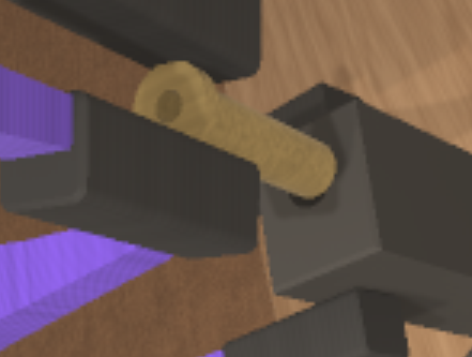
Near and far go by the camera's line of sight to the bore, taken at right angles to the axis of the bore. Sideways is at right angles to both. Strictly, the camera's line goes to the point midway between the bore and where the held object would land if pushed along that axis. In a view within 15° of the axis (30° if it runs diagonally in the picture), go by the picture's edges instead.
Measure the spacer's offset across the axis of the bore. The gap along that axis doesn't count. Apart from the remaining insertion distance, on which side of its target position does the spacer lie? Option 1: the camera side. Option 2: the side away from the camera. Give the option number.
1

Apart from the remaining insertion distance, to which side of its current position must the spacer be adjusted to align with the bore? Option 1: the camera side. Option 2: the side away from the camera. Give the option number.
2

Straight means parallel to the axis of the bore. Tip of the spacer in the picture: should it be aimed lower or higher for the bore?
higher

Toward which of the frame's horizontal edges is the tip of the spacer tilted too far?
Toward the bottom edge

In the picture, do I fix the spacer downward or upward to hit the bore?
Fix it downward in the picture.

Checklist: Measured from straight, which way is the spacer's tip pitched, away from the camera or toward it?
The tip is pitched 8° away from the camera.

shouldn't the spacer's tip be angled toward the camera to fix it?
yes
